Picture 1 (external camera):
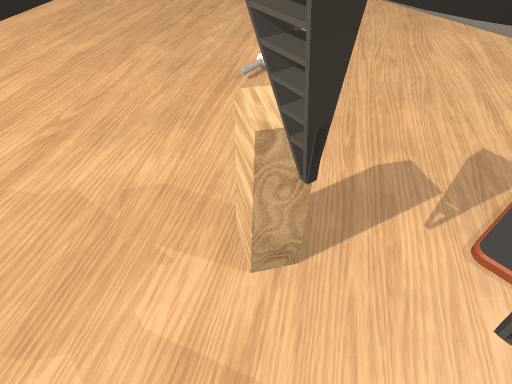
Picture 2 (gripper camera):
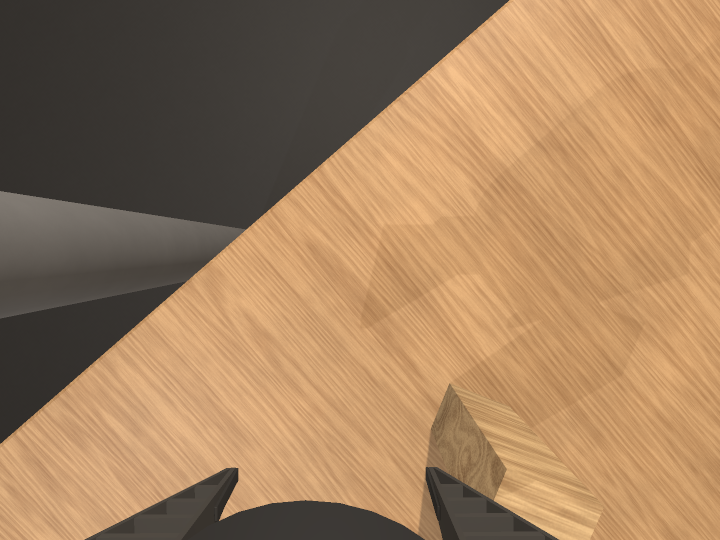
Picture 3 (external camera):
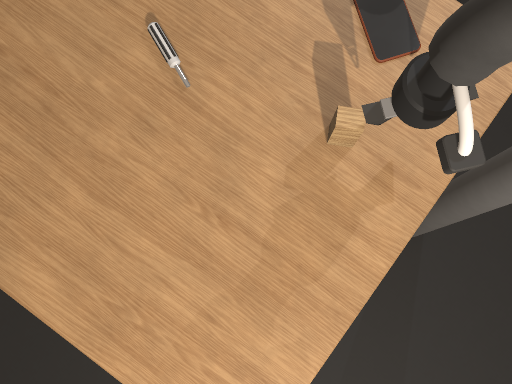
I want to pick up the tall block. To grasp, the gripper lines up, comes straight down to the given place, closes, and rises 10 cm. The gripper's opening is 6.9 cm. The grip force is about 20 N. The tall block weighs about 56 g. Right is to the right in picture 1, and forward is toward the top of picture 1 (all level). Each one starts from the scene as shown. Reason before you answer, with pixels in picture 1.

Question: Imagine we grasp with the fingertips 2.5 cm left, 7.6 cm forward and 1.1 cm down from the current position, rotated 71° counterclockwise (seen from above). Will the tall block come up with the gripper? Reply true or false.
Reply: Open fingertips: (219, 146) and (350, 126)
Their height above the table: 7.0 cm
Way in: clear.
The fingers overlap it by 2.3 cm from their tips.
Width at the pads: 3.0 cm
Once gripped, the pads press on it head-on.
Weight: about 56 g
Center of mass: (269, 186), 0.8 cm horizontally from the middle of where it's gripped
The pads can hold that.
Answer: true

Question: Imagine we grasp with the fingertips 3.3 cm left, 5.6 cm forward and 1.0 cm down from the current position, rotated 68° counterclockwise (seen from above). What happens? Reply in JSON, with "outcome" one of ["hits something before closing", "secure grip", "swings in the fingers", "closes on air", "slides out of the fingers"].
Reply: Open fingertips: (196, 168) and (344, 149)
Their height above the table: 7.1 cm
Way in: clear.
The fingers overlap it by 2.2 cm from their tips.
Width at the pads: 2.7 cm
Once gripped, the pads press on it head-on.
Weight: about 56 g
Center of mass: (269, 186), 0.9 cm horizontally from the middle of where it's gripped
The pads can hold that.
Answer: {"outcome": "secure grip"}

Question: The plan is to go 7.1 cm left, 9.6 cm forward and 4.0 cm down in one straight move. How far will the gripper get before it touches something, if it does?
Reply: Path of the gripper's tip: (388, 241) to (204, 157)
Height above the table: 8.1 cm to 4.1 cm
After 1.2 cm, a finger hits the tall block at (285, 127).
Answer: About 1.2 cm
